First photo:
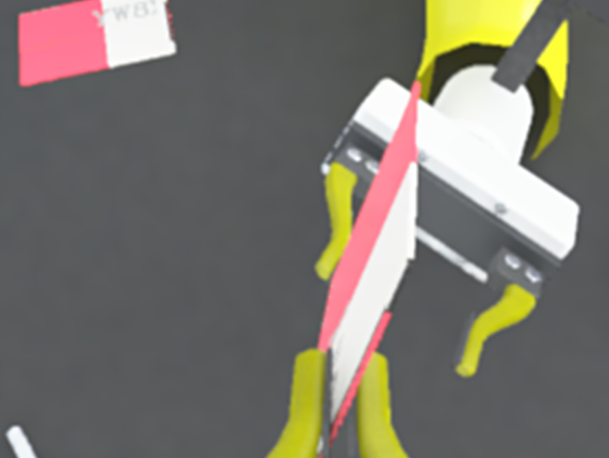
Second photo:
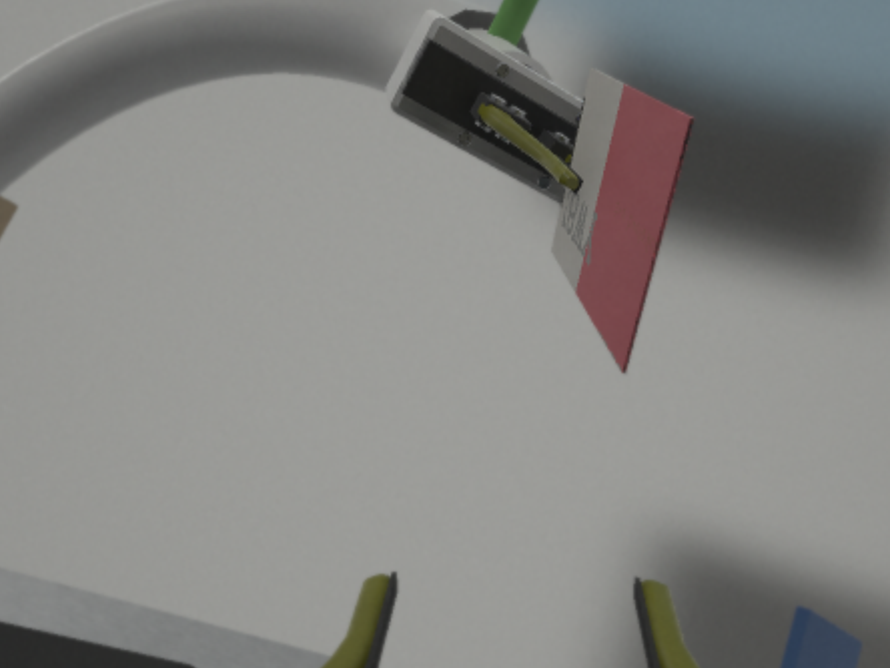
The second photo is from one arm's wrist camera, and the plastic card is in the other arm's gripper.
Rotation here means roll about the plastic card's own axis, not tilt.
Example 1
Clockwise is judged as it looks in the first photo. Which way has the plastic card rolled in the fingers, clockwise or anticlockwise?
clockwise
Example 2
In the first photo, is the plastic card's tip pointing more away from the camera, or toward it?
away
